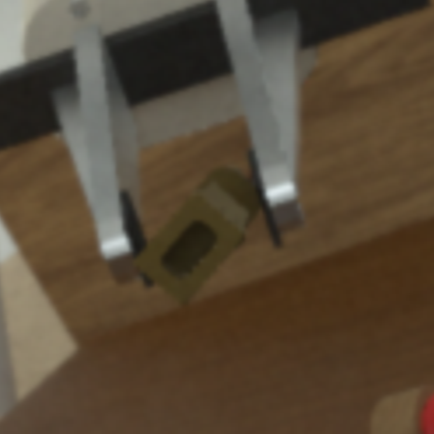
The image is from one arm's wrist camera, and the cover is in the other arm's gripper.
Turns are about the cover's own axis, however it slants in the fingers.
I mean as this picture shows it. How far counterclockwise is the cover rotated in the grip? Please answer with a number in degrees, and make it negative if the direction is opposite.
31

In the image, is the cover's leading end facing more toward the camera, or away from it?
toward

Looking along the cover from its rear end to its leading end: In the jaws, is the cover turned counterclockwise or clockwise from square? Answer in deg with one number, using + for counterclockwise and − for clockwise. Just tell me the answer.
-31

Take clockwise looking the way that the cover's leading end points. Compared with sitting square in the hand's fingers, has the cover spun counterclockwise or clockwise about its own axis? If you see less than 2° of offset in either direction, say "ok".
clockwise

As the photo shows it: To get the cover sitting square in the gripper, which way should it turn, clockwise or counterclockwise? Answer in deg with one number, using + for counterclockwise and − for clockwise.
-31
